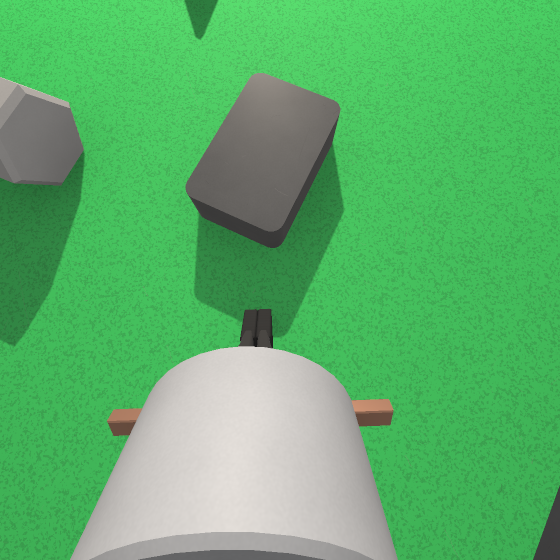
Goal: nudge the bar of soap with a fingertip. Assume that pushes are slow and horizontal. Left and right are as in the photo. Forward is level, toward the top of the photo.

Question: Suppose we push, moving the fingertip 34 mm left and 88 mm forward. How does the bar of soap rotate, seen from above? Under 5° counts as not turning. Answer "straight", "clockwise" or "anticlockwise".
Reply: clockwise

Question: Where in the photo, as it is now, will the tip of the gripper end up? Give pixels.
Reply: (207, 182)

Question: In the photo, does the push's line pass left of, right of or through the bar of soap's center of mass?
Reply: Left of it

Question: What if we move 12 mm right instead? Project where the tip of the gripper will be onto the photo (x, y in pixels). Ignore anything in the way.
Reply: (279, 323)
